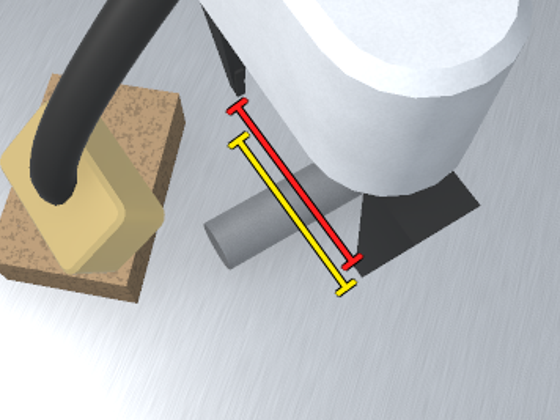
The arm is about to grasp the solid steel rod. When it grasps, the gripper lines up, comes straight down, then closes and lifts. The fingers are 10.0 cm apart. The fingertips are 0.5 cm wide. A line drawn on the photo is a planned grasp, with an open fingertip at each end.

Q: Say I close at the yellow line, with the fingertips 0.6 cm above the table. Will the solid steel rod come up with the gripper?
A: Yes
